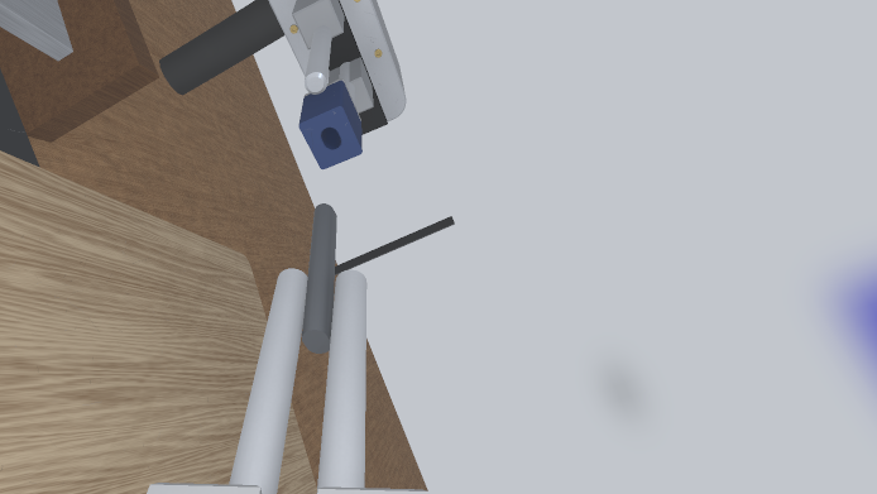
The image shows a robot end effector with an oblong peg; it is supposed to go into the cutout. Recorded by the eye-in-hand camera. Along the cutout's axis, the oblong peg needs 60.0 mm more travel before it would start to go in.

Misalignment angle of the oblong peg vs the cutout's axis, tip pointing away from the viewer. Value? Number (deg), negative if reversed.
0
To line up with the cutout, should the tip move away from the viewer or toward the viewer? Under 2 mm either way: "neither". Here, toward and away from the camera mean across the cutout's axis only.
neither
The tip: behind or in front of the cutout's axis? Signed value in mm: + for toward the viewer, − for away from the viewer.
0.0
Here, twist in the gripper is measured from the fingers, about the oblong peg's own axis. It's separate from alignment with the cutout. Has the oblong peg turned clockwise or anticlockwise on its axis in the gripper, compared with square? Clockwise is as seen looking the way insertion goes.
anticlockwise
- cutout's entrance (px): (331, 139)
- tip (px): (325, 214)
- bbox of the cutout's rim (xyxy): [321, 128, 340, 150]
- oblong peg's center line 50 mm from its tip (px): (318, 313)
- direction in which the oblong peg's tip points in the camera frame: [-0.01, -0.69, 0.72]
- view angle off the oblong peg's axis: 33°
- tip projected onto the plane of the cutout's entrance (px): (331, 139)
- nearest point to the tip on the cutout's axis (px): (325, 214)
